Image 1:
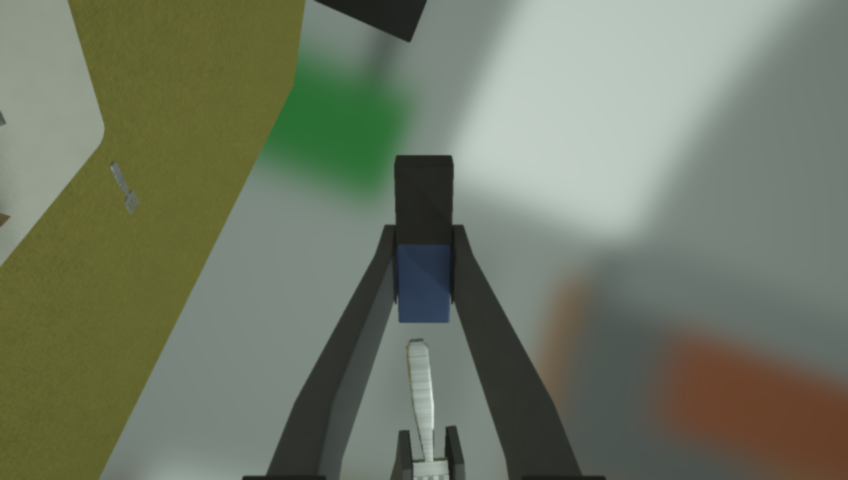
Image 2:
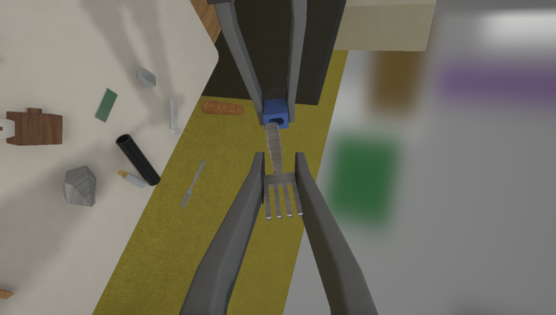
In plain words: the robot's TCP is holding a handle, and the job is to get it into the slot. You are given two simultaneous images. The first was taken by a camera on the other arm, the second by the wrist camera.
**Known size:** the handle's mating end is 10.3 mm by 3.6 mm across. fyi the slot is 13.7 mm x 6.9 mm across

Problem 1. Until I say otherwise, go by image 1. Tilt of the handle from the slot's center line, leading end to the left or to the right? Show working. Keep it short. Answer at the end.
Leading end at x=416, y=340
50 mm back along its center line: x=425, y=424
If it were straight, that would be at x=417, y=423
The difference has a component of 8.1 px to the right
At about 2.09 px/mm, that's 8.1 / 2.09 = 3.9 mm
Its rear end leans asin(3.9 / 50) = 4° that way, so its leading end points to the left
So: left
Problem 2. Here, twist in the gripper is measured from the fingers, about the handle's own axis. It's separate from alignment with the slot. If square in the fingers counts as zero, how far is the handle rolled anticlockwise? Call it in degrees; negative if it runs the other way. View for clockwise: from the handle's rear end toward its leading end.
5
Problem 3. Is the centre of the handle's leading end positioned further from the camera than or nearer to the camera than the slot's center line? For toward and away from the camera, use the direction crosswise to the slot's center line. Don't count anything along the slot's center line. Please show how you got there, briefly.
Image 1: leading end at x=416, y=340, slot at x=423, y=312
Image 2: leading end at x=271, y=123, slot at x=276, y=121
Let g be the gap along the axis, d the offset away from image 1's camera, and s the offset to the right in image 1
s ≈ -3.3 mm
In image 1 it looks 11.7 mm out along the axis: 0.82 g - 0.58 d - 0.01 s = 11.7
In image 2 it looks 1.5 mm out along the axis: 0.42 g + 0.9 d - 0.11 s = 1.5
Solving: g = 11.4 mm, d = -4.0 mm
So: nearer
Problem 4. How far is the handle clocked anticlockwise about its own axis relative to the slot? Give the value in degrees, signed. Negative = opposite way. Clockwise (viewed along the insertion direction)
-2
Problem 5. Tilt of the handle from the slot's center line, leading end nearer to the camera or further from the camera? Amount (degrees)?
0°
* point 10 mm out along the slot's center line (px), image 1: x=423, y=331
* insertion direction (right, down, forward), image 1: [0.00, -0.90, -0.44]
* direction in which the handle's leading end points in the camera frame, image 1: [-0.08, -0.90, -0.44]
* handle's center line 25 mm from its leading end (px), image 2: x=273, y=137
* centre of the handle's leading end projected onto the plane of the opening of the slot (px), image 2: x=271, y=117
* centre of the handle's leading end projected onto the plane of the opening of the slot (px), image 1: x=416, y=318
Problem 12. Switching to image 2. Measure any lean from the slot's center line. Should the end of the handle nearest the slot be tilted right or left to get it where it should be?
right
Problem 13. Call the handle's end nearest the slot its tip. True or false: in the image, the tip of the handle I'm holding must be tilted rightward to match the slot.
True
